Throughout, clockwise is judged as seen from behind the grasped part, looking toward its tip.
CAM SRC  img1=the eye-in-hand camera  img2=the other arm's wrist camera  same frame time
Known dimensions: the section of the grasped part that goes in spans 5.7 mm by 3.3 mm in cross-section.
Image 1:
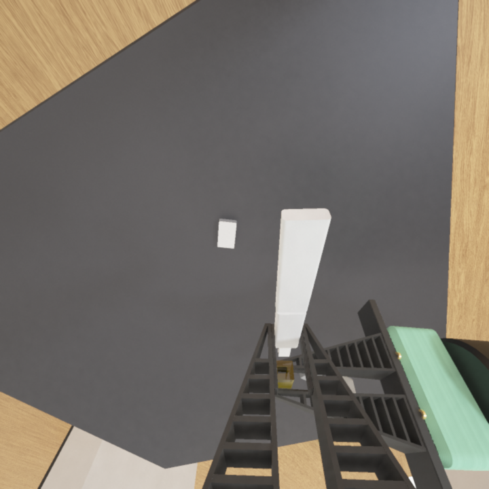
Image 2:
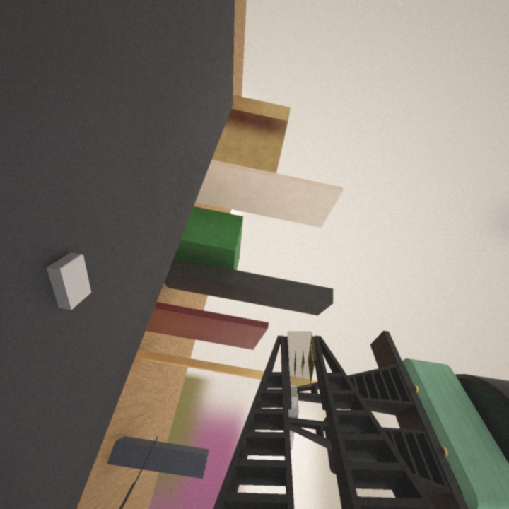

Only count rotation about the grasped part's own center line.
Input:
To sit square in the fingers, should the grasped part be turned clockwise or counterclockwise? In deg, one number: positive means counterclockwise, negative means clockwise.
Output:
-1
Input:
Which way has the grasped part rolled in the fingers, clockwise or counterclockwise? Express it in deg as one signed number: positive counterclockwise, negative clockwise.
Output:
1
